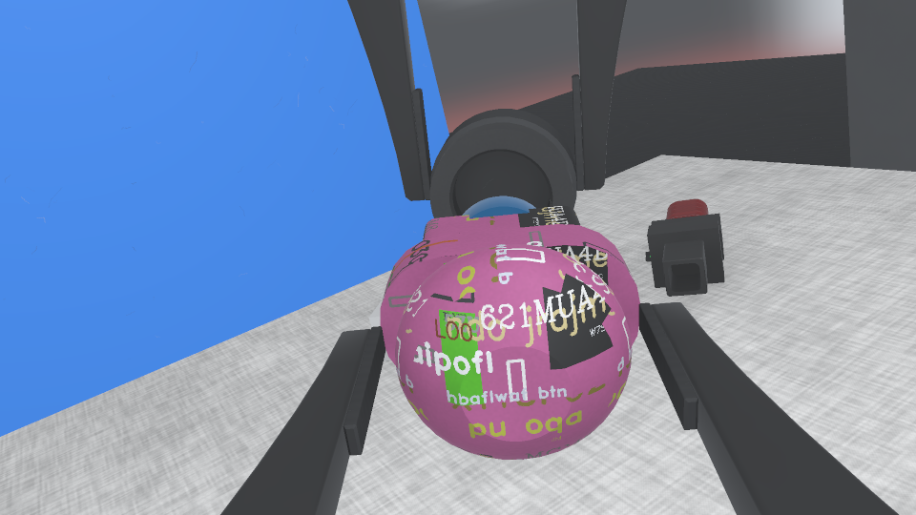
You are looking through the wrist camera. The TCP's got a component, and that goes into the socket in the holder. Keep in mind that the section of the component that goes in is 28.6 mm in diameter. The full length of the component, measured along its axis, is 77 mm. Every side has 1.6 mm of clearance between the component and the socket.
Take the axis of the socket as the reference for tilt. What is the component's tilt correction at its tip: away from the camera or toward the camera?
The tip needs 2° toward the camera.

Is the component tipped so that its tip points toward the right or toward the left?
Its tip points toward the left.

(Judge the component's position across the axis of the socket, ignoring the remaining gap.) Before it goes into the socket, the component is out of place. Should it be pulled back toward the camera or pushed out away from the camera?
Pulled back

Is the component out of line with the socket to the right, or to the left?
right

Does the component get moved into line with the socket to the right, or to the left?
left
